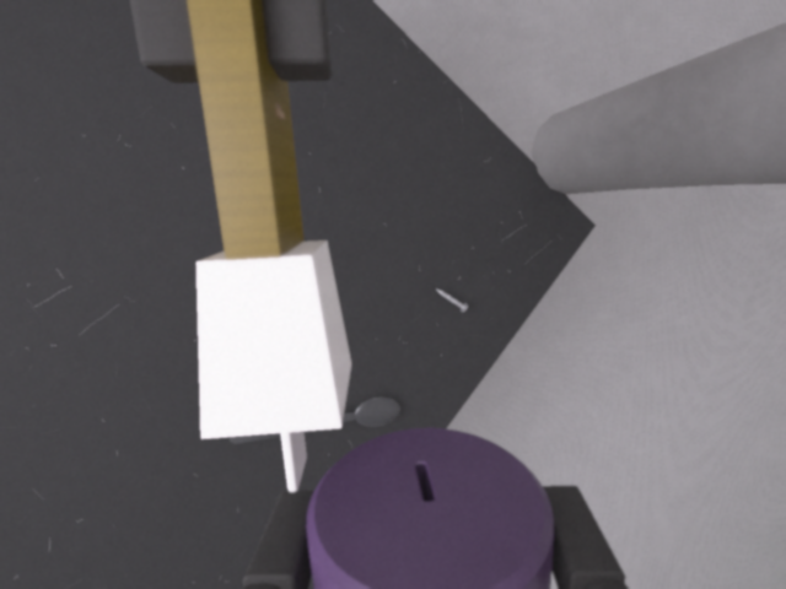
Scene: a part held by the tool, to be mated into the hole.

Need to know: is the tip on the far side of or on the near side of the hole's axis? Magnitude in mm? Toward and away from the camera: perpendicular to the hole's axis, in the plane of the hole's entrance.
Far side, 4.7 mm
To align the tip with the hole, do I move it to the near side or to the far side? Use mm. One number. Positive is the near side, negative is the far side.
+4.7
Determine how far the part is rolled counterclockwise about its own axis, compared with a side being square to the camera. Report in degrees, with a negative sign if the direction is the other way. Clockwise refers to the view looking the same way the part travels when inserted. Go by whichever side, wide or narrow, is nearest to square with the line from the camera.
-15
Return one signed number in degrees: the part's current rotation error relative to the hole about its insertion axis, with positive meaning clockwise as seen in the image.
4
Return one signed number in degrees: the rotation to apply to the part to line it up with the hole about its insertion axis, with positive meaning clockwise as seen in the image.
-4
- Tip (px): (298, 473)
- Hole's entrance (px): (424, 480)
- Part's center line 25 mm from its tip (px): (285, 372)
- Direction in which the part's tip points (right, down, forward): [0.05, 0.97, 0.23]
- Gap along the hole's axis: 3.0 mm
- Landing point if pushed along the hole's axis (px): (299, 484)
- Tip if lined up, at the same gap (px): (423, 468)
